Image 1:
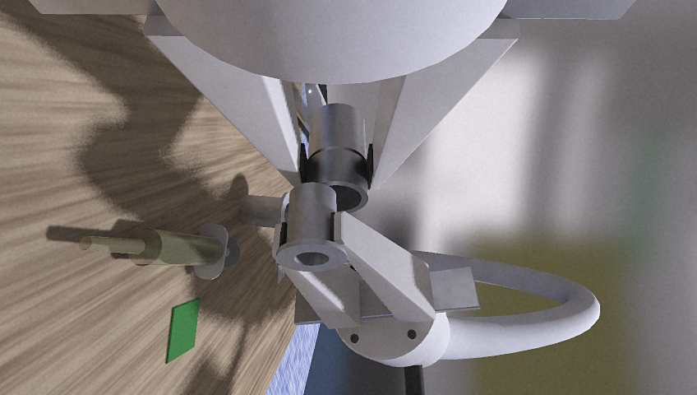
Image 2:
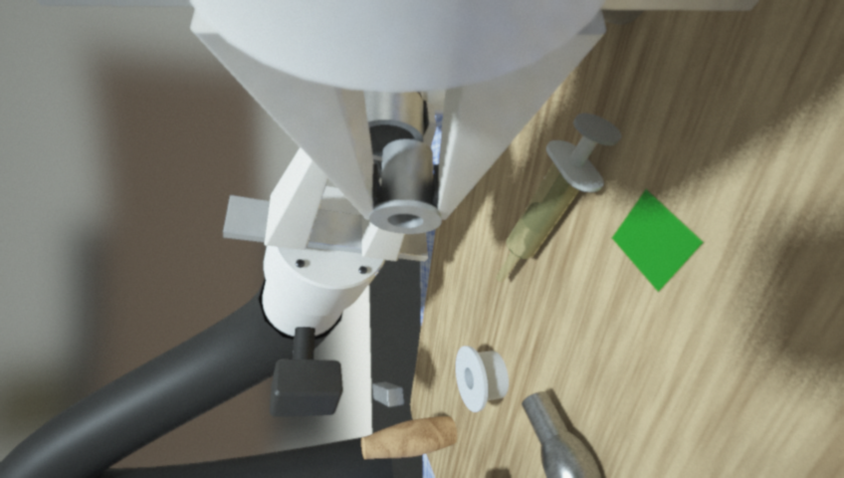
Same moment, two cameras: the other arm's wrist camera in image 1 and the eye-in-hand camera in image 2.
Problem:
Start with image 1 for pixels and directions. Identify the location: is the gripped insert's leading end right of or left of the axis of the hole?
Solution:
Left
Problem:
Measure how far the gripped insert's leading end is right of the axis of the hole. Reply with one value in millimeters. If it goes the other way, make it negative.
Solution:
-10.1
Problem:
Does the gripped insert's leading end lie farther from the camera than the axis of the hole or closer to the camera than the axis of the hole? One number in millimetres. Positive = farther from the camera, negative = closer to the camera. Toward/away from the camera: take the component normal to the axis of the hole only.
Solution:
-3.1
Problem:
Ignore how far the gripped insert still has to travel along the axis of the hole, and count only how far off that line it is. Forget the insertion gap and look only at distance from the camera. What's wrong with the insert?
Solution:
Too close to the camera.
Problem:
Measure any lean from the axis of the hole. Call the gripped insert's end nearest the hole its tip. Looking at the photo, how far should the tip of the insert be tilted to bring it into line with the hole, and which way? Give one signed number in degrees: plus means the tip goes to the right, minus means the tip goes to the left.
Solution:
2°
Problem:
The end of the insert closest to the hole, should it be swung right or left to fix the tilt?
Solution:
It should be swung right.
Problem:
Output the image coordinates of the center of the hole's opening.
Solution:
(336, 199)
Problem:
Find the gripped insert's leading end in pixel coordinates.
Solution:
(312, 195)
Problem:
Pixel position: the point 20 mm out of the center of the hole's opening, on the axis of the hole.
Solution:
(336, 242)
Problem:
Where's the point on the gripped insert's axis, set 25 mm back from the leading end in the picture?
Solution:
(311, 251)
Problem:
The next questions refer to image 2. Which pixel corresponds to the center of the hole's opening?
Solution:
(387, 142)
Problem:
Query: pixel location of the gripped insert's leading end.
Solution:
(408, 153)
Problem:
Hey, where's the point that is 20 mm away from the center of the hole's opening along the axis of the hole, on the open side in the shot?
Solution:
(385, 190)
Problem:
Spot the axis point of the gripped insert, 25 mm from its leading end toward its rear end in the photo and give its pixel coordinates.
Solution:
(405, 213)
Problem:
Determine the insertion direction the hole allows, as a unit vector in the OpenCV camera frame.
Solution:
[-0.01, -0.93, 0.36]
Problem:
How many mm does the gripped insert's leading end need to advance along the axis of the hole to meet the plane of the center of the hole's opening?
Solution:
0.7 mm
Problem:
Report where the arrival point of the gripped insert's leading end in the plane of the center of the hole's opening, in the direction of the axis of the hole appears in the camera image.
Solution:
(408, 152)
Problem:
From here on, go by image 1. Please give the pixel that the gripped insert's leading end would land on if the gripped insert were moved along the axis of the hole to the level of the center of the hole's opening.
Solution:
(312, 194)
